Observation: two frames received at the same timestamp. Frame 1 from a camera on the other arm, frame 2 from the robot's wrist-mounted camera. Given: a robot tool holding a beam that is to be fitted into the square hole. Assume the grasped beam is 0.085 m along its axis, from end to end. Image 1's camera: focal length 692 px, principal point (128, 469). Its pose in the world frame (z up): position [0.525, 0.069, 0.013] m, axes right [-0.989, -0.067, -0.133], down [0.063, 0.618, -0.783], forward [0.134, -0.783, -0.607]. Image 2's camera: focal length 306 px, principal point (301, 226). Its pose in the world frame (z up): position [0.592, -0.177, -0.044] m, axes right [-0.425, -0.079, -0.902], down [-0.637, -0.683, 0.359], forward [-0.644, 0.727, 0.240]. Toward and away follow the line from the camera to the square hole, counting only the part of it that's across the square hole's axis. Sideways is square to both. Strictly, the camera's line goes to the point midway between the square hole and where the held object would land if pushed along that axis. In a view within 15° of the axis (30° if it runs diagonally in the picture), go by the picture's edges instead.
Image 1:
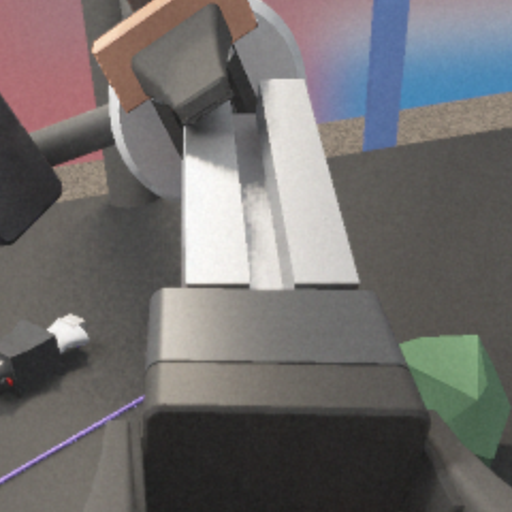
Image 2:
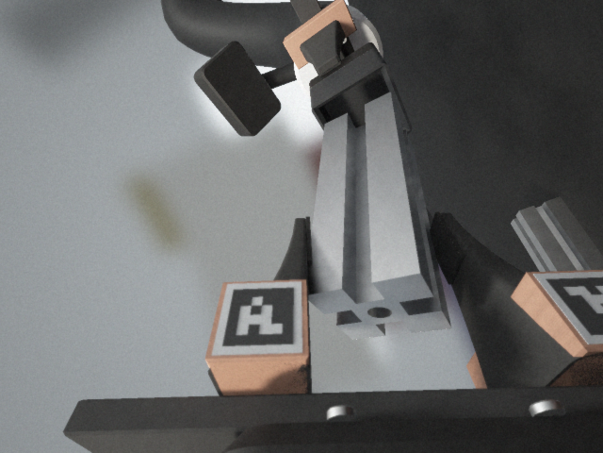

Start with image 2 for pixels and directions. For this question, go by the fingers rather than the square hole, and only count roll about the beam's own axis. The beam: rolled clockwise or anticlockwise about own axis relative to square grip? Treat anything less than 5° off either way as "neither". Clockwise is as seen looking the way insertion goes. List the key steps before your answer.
Across its leading end, its midline runs from (339, 149) to (402, 122)
Square in the fingers, that would run from (336, 135) to (403, 137)
So it's rolled about 30° anticlockwise
Answer: Anticlockwise
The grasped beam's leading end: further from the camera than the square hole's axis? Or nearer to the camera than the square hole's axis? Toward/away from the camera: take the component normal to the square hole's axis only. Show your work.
Image 2: leading end at (369, 136), square hole at (362, 119)
Image 1: leading end at (262, 348), square hole at (253, 384)
Let g be the gap along the axis, d the offset away from image 2's camera, and s the offset to the right in image 2
s ≈ 0.4 mm
In image 2 it looks 7.9 mm out along the axis: 0.47 g + 0.88 d = 7.9
In image 1 it looks 6.5 mm out along the axis: 0.58 g - 0.08 d - 0.81 s = 6.5
Solving: g = 12.1 mm, d = 2.5 mm
Answer: Further
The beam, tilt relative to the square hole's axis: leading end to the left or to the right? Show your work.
Leading end at (369, 136)
50 mm back along its center line: (374, 217)
If it were straight, that would be at (395, 210)
The difference has a component of 22.5 px to the left
At about 3.04 px/mm, that's 22.5 / 3.04 = 7.4 mm
Its back end leans asin(7.4 / 50) = 9° that way, so its leading end points to the right
Answer: Right
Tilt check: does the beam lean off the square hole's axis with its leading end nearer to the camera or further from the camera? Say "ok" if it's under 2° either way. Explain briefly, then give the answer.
Leading end at (369, 136)
50 mm back along its center line: (374, 217)
If it were straight, that would be at (395, 210)
The difference has a component of 0.9 px further from the camera
At about 2.08 px/mm, that's 0.9 / 2.08 = 0.4 mm
Its back end leans asin(0.4 / 50) = 0° that way
Answer: ok
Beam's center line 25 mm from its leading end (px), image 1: (253, 271)
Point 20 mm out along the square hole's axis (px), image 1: (246, 326)
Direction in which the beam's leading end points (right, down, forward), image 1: [-0.05, 0.77, -0.63]
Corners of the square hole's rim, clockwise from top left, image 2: (318, 109), (381, 71), (405, 129), (347, 158)
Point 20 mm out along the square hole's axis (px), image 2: (370, 141)
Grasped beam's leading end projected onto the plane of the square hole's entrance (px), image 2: (365, 123)
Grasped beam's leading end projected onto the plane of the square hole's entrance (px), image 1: (268, 385)
